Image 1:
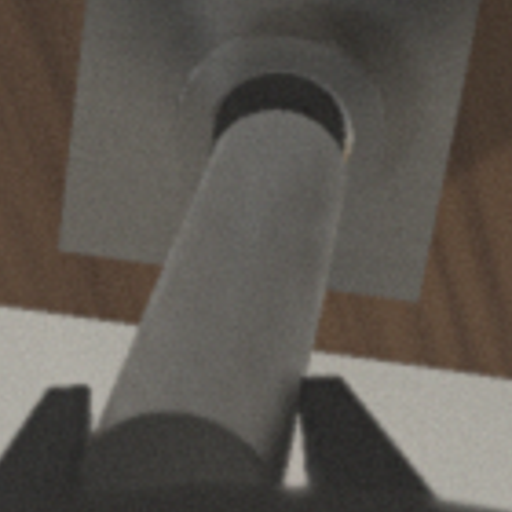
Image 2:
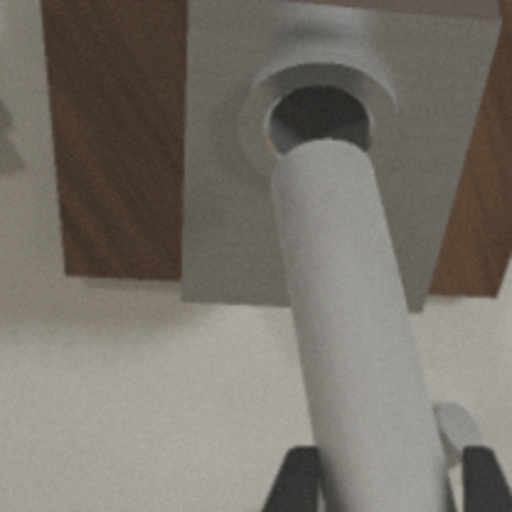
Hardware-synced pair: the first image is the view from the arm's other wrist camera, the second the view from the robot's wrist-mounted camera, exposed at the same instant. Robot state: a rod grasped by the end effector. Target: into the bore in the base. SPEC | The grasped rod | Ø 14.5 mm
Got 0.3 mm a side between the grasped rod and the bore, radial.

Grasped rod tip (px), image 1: [278, 175]
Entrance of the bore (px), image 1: [279, 137]
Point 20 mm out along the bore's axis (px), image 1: [276, 212]
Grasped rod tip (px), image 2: [322, 179]
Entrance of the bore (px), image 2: [319, 130]
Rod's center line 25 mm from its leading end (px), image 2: [350, 315]
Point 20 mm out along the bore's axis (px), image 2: [325, 226]
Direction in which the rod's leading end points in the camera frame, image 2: [-0.18, -0.79, 0.59]
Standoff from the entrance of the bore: 10.6 mm
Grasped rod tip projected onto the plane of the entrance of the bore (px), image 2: [319, 130]
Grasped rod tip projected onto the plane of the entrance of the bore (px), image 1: [279, 137]

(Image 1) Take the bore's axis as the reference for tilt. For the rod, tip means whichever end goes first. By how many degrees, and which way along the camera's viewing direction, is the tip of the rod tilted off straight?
2° away from the camera

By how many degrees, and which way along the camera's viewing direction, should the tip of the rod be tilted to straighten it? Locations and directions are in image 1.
2° toward the camera

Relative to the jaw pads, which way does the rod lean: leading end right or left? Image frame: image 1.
Right

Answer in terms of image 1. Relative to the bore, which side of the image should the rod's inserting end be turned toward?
Left

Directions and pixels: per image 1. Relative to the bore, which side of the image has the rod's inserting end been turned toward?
Right

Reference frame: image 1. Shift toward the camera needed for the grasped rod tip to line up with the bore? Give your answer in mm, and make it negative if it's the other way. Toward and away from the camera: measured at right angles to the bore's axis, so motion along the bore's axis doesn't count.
0.0

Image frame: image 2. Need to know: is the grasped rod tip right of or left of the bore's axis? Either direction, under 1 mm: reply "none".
none
